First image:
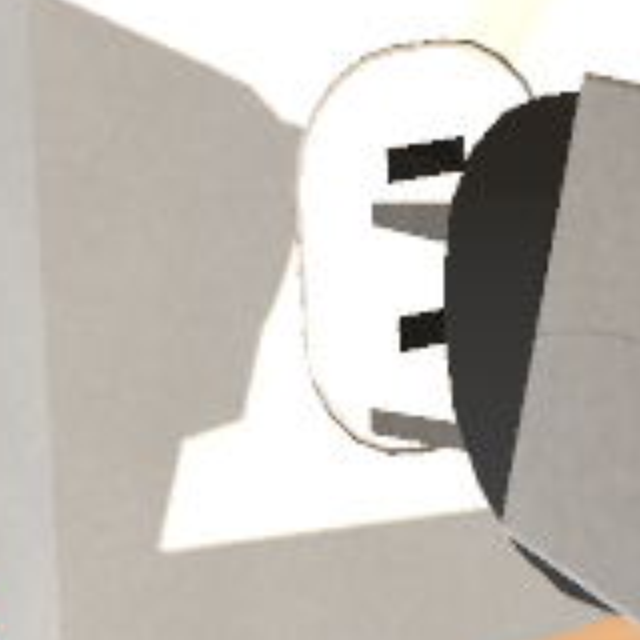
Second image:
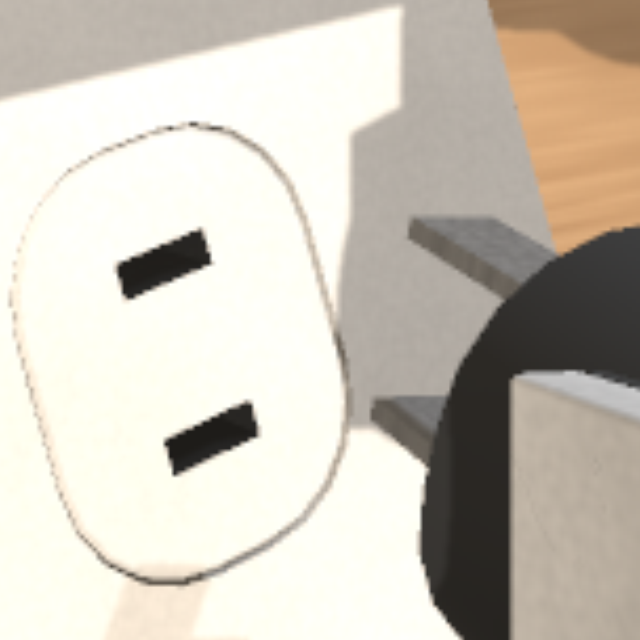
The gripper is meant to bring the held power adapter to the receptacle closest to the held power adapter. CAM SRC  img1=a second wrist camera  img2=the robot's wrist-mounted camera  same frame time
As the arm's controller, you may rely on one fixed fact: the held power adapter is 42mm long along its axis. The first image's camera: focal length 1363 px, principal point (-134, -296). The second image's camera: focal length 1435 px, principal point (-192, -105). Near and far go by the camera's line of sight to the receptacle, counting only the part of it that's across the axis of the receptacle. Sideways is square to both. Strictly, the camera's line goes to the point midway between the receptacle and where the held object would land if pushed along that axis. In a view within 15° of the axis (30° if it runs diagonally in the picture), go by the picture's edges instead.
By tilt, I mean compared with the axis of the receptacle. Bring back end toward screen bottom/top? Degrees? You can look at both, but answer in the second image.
Toward screen top, 16°

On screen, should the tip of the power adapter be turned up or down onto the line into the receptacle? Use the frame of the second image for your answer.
down

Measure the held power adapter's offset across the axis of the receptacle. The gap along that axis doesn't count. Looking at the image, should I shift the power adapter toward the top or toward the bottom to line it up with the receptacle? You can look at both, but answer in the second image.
Shift it toward the bottom of the image.

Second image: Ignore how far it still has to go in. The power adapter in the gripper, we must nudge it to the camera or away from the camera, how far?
To the camera, 9.5 mm.

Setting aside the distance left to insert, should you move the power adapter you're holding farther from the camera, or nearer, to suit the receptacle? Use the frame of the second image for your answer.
Nearer

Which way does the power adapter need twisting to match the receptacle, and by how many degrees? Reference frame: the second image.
Counterclockwise, 19°

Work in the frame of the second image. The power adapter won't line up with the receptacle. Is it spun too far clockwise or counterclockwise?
It's spun 19° too far clockwise.

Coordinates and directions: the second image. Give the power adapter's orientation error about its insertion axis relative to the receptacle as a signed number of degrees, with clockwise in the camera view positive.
19°
